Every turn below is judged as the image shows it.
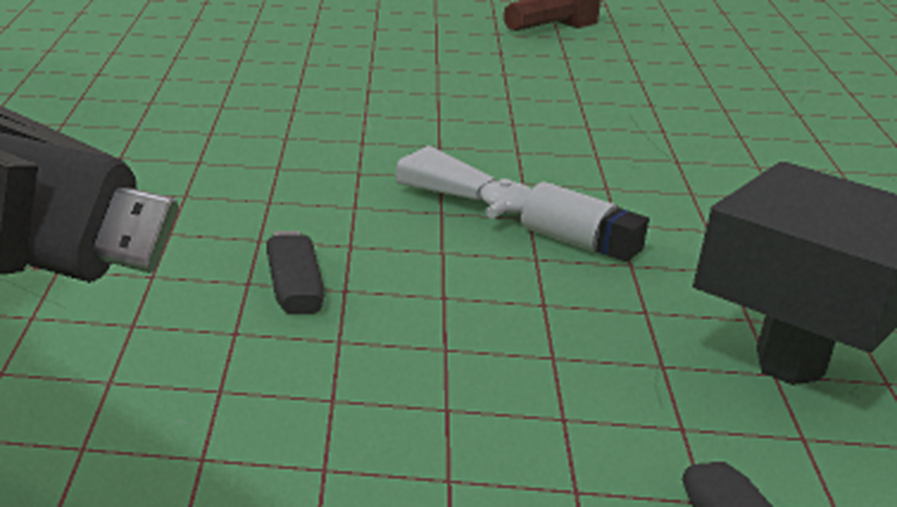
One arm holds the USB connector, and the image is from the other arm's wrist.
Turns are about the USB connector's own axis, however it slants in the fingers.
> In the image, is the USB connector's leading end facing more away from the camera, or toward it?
toward
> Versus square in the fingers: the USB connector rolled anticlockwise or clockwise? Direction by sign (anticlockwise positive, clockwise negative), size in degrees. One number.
-25.5
